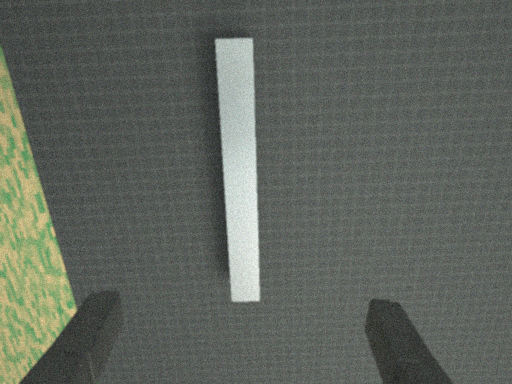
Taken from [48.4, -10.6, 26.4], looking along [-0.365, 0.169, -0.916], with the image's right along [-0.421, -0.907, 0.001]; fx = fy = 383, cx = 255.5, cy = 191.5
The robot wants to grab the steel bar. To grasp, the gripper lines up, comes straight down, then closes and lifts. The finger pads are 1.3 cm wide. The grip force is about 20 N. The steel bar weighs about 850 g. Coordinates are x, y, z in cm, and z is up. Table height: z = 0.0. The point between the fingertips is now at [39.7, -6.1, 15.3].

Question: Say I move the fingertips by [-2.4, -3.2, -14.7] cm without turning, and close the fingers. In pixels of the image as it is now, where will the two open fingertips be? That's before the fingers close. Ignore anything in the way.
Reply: [243, 179] and [366, 184]

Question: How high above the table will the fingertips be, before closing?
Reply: 0.6 cm

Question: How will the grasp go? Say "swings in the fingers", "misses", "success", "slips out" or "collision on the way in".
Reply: collision on the way in
